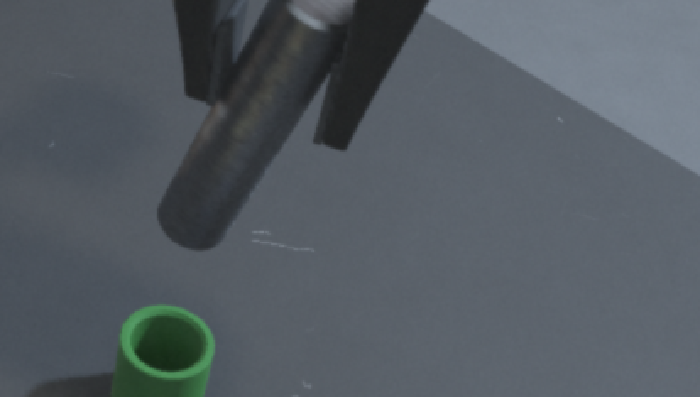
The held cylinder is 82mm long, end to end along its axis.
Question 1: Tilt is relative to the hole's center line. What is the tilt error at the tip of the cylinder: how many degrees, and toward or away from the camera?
9° away from the camera
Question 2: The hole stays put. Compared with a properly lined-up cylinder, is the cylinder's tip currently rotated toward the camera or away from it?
The tip is rotated 9° away from the camera.
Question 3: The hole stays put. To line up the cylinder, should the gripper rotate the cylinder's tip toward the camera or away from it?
Rotate the tip 9° toward the camera.
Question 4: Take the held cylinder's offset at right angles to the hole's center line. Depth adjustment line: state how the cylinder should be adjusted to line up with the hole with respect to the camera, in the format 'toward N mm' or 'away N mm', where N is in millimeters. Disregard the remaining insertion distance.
toward 3.0 mm
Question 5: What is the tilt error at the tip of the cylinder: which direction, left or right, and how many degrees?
Left, 12°
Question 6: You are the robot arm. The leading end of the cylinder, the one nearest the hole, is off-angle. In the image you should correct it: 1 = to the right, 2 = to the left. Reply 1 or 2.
1
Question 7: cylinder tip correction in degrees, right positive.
12
